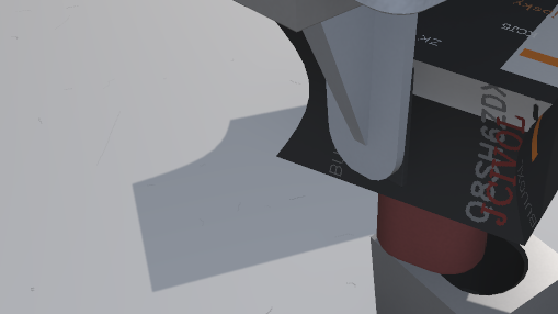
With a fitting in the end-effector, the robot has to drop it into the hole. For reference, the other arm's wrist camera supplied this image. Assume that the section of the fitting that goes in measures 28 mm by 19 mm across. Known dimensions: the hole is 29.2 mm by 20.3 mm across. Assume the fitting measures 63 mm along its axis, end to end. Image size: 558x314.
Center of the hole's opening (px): (472, 251)
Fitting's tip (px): (430, 243)
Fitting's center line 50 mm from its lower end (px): (447, 69)
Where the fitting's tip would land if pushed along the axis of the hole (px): (430, 247)
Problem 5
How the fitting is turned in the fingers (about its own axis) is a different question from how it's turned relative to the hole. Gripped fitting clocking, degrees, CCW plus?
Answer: +13°
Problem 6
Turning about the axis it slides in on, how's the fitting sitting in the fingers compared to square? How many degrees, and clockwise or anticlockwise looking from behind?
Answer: 13 degrees anticlockwise
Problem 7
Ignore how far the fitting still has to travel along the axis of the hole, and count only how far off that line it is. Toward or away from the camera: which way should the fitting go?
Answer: Toward the camera
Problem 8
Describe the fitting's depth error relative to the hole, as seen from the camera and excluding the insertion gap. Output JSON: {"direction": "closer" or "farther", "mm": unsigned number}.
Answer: {"direction": "farther", "mm": 1}
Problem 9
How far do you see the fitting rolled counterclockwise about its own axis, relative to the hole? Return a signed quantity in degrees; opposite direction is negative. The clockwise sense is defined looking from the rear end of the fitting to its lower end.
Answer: 25
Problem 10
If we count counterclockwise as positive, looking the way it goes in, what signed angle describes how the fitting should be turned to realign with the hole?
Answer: -25°
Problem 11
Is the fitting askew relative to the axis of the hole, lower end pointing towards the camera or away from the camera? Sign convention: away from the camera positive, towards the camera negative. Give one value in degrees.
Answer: -4
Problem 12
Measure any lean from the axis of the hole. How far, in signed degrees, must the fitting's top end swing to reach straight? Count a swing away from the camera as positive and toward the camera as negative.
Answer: -4°
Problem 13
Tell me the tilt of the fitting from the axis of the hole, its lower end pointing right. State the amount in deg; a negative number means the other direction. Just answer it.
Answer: -4
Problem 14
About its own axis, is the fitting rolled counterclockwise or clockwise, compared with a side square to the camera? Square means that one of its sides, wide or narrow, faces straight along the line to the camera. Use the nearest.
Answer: Clockwise
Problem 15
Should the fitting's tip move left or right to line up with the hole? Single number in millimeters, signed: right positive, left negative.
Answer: 11
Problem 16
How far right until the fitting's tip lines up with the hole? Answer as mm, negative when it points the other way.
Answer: 11
